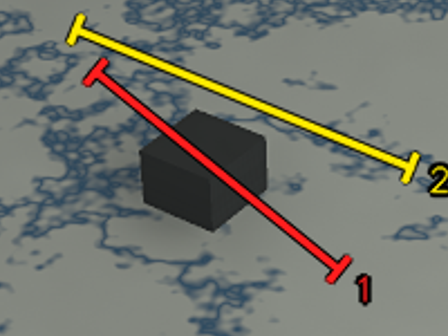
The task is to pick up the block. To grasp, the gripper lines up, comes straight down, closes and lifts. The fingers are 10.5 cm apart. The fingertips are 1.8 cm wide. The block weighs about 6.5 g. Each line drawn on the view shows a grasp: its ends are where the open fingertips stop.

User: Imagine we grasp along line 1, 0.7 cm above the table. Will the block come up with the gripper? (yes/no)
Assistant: yes
